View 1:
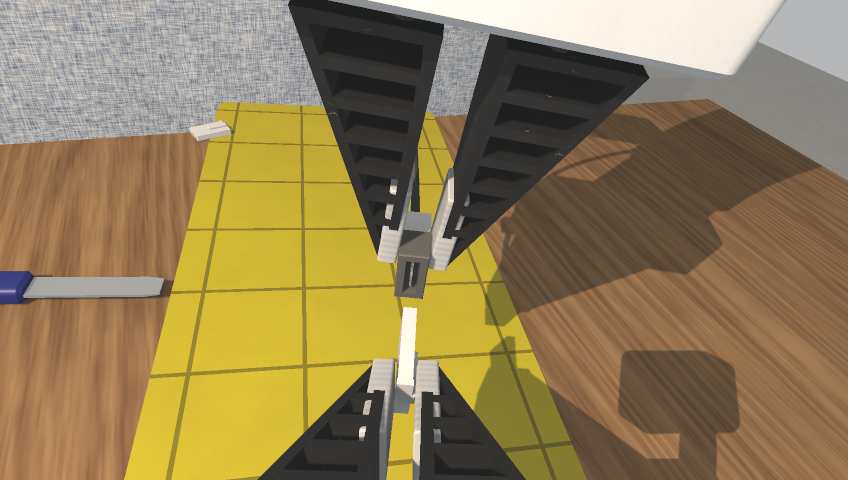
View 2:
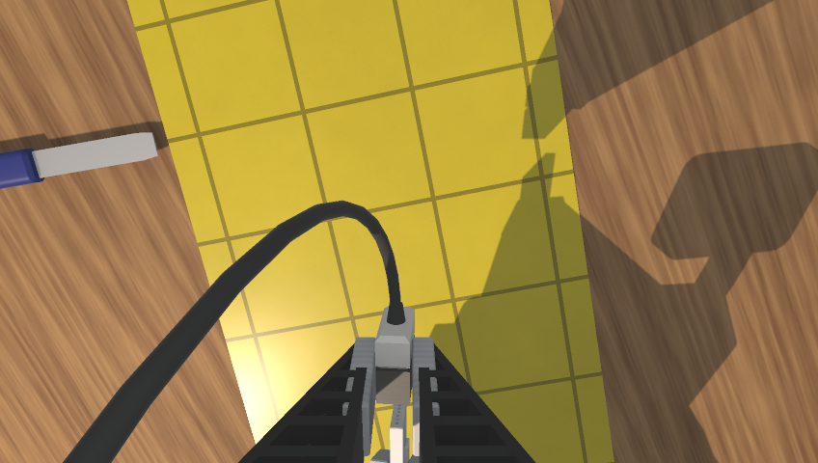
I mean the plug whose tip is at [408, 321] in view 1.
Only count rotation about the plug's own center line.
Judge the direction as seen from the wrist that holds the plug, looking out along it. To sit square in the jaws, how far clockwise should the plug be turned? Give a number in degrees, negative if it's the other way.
-5

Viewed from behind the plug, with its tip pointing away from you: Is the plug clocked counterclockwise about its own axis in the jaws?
no
